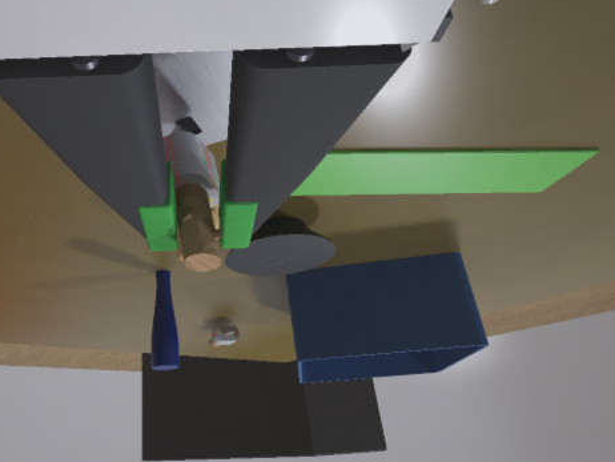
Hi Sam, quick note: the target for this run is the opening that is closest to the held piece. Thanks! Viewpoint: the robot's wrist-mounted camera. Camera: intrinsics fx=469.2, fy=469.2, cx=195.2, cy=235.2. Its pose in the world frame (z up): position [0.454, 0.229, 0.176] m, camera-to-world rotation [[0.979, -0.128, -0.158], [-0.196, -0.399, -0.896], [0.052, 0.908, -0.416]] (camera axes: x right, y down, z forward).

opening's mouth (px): (188, 126)
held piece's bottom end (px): (179, 128)
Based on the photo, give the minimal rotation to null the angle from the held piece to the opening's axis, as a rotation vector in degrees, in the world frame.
[2, -6, 0]
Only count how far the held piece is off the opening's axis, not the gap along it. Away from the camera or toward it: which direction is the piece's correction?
Away from the camera.
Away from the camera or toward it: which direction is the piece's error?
Toward the camera.
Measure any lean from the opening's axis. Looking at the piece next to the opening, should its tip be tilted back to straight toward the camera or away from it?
Its tip should be tilted back toward the camera.
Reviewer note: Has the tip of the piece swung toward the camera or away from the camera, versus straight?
The tip has swung 3° away from the camera.
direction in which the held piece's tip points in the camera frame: [-0.15, -0.88, 0.46]
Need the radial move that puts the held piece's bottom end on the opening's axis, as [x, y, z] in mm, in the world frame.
[3.3, -1.9, 0.0]
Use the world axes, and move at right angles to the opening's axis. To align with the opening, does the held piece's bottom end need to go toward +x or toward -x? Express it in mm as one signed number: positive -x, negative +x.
-3.3
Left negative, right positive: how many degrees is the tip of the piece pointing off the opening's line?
-6°
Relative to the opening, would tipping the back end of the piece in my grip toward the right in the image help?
No
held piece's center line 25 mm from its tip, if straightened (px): (182, 184)
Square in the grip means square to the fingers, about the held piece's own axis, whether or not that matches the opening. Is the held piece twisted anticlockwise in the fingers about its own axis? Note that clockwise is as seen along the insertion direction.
yes
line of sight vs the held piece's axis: 50°
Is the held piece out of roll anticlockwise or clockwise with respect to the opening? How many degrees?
2° anticlockwise
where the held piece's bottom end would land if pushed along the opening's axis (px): (179, 125)
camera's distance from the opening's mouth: 18.6 cm
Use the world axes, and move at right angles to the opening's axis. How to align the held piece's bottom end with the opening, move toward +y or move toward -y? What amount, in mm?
1.9 mm -y
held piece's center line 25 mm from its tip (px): (188, 182)
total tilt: 6°
